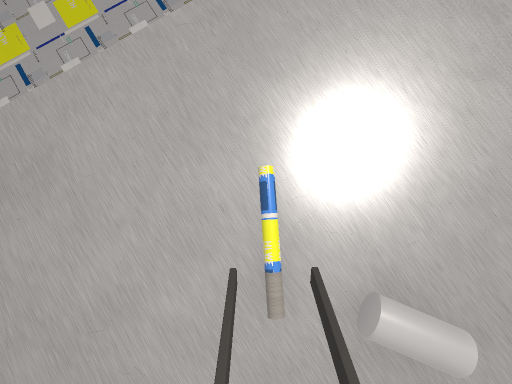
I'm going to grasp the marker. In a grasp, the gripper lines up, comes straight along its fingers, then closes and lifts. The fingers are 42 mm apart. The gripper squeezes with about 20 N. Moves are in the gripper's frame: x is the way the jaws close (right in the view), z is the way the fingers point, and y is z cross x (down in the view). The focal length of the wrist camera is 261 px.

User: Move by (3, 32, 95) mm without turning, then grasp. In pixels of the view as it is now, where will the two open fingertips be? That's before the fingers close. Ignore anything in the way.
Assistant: (247, 237) and (291, 237)

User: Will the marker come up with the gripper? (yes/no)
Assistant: yes
